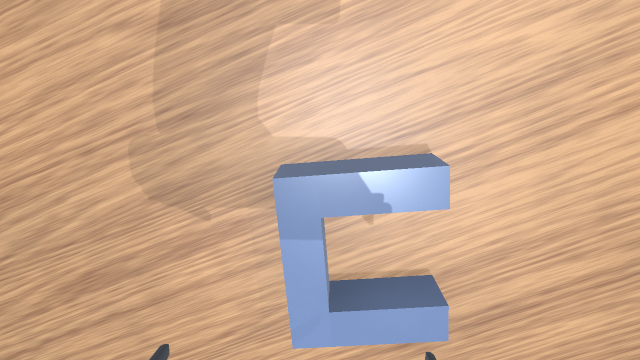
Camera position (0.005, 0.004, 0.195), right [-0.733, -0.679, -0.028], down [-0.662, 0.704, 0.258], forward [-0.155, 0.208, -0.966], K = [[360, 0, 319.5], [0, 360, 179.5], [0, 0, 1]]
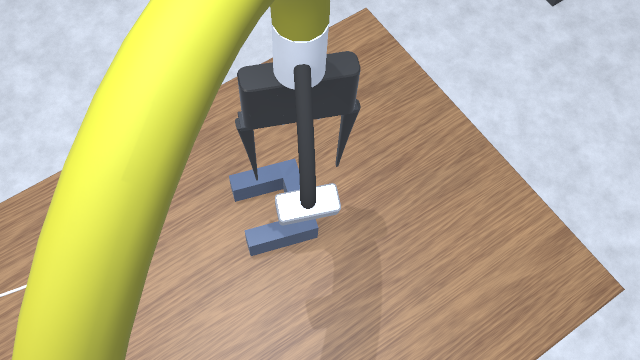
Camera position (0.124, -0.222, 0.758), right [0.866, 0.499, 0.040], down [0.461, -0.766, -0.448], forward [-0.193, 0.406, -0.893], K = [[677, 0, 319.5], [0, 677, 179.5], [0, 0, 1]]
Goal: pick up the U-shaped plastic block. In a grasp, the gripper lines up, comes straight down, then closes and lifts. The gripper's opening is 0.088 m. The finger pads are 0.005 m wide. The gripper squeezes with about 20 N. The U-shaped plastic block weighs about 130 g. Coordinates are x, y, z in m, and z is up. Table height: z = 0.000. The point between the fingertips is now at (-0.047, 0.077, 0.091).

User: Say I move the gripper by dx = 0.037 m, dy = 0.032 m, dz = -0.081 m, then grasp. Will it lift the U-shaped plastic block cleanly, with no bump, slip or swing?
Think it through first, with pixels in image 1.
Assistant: Open fingertips: (146, 242) and (301, 246)
Their height above the table: 0.010 m
Way in: a finger hits the U-shaped plastic block at (301, 268).
Answer: No

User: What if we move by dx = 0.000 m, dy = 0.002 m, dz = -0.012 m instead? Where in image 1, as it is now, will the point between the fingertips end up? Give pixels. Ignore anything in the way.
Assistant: (296, 332)

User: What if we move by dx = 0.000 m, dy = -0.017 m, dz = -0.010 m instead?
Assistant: (330, 304)

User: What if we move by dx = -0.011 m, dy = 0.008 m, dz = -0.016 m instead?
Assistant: (306, 352)

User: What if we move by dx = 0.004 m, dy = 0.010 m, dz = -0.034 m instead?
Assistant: (281, 305)
